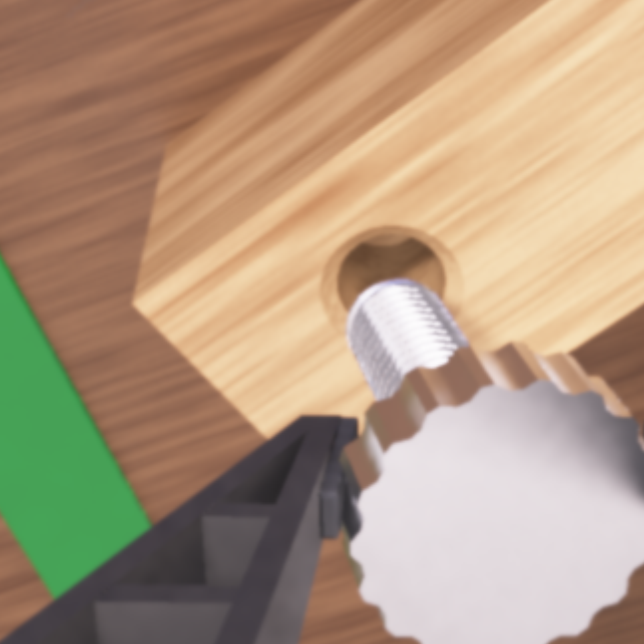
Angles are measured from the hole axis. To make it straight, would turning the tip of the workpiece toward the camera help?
Yes
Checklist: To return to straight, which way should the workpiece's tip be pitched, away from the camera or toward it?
The tip should be pitched 4° toward the camera.
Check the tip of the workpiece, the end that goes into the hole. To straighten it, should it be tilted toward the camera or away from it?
Toward the camera
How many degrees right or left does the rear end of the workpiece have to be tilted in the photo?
11° left.
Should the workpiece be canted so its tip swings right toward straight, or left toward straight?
Right
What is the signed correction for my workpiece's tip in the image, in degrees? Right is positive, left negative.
11°
